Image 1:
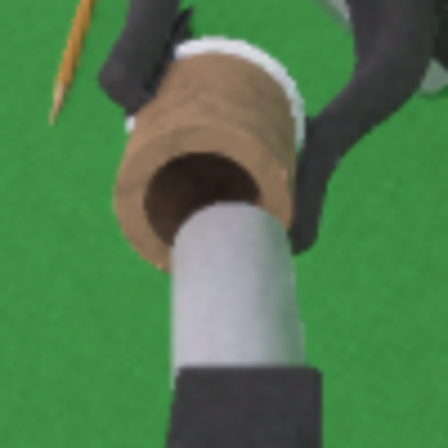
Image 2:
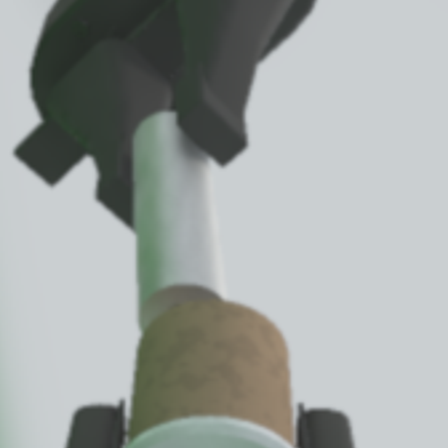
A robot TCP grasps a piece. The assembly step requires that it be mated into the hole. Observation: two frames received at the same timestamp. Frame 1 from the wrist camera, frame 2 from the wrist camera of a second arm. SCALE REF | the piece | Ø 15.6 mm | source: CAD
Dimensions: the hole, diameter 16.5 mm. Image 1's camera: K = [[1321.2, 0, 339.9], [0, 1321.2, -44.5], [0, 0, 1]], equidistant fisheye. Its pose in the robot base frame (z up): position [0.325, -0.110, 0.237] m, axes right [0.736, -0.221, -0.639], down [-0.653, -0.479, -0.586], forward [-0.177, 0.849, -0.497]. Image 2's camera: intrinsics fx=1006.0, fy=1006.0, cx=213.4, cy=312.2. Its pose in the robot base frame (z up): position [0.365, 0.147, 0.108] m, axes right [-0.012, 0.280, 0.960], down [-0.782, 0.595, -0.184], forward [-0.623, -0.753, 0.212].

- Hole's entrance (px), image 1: [203, 205]
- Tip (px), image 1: [231, 253]
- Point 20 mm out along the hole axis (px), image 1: [192, 280]
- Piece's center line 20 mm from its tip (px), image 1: [237, 341]
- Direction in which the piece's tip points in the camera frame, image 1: [-0.11, -0.33, 0.94]
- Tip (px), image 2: [184, 319]
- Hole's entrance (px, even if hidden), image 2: [212, 358]
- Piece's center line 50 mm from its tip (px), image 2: [171, 162]
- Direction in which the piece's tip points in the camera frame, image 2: [0.07, 0.64, -0.76]
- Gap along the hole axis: 8.4 mm
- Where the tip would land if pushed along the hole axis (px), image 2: [182, 352]
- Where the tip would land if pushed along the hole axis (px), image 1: [234, 223]
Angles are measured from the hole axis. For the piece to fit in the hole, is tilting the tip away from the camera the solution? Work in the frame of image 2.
No
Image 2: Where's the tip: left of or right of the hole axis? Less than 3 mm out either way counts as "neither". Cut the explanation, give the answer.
Left
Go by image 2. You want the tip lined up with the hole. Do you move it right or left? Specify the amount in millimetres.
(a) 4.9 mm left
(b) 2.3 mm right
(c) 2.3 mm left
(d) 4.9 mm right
d
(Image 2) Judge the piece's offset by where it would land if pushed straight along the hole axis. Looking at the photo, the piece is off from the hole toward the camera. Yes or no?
Yes
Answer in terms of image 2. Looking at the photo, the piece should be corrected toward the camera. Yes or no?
No
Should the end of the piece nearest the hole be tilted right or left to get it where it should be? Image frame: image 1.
right
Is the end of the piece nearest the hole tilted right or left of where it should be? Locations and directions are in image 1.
left
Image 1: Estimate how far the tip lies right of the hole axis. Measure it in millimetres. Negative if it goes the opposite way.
4.6
